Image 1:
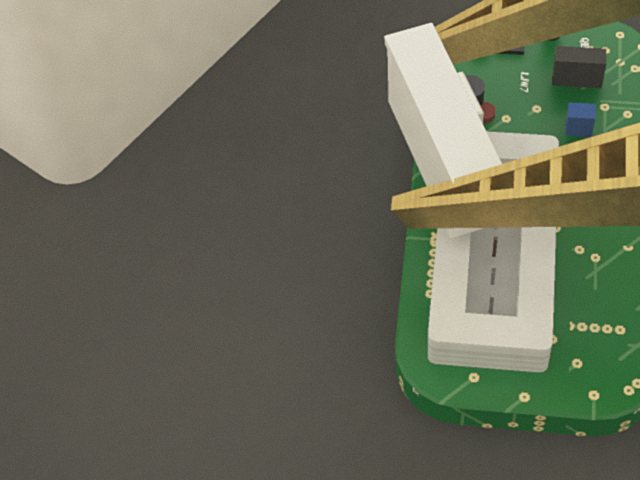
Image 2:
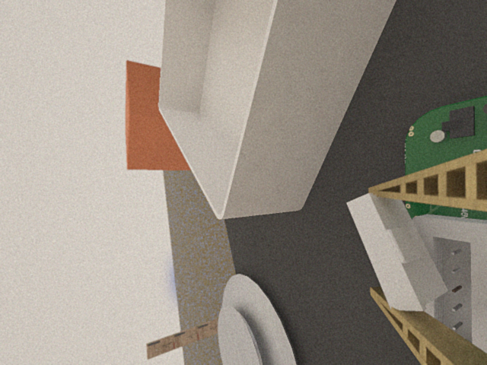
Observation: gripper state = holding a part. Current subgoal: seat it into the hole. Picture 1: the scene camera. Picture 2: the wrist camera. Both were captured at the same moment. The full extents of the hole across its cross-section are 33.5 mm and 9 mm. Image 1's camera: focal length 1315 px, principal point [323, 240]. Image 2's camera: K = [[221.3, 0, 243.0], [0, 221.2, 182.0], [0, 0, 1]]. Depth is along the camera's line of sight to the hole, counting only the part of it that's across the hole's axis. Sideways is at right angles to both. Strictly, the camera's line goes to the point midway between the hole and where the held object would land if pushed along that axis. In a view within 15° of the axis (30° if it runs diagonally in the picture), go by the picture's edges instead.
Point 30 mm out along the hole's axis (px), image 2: [401, 324]
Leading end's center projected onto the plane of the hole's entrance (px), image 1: [440, 166]
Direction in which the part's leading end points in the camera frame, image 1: [0.05, 0.54, 0.84]

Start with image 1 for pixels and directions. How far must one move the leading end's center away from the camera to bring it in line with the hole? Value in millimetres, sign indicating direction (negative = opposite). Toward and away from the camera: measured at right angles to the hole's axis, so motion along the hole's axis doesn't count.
-14.1

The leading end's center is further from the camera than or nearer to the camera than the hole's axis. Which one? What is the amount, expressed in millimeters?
14.1 mm further
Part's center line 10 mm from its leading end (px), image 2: [393, 245]
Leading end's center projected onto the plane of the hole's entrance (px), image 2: [410, 240]

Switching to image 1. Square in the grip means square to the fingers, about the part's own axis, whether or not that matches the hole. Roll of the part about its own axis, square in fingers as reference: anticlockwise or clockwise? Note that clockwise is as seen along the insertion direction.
Anticlockwise
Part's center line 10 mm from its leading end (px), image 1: [441, 128]
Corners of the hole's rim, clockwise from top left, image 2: [433, 236], [470, 242], [472, 355], [434, 336]

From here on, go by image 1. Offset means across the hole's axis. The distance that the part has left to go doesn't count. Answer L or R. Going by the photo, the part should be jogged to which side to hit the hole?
R
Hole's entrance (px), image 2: [451, 292]

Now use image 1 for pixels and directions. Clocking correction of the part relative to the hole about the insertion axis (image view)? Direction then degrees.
CW 25 deg
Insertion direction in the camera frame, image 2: [0.87, -0.02, 0.49]
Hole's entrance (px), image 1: [496, 233]
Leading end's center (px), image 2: [408, 240]
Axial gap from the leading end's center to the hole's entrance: 1.2 mm
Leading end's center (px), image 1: [440, 162]

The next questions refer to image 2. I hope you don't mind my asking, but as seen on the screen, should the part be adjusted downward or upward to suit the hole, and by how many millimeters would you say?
Downward, 17.9 mm

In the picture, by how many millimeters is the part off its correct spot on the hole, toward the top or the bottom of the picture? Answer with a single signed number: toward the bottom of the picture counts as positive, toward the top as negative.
-17.9 mm
